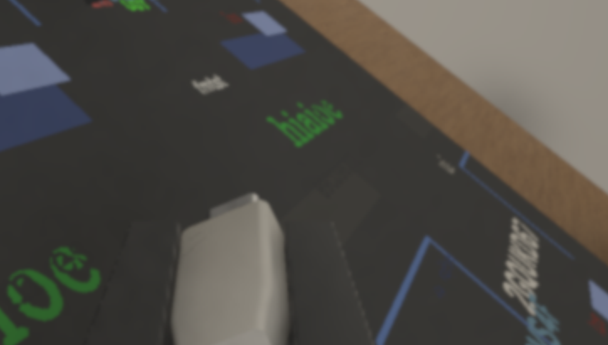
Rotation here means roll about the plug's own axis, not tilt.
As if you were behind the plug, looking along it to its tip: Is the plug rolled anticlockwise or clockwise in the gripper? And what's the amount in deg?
Anticlockwise, 24°
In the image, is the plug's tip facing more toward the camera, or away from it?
Away
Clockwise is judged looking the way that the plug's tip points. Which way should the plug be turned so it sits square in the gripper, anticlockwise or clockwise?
Clockwise
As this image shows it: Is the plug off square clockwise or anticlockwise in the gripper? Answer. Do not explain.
Anticlockwise
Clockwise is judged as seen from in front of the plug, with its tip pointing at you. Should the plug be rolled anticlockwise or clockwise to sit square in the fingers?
Anticlockwise
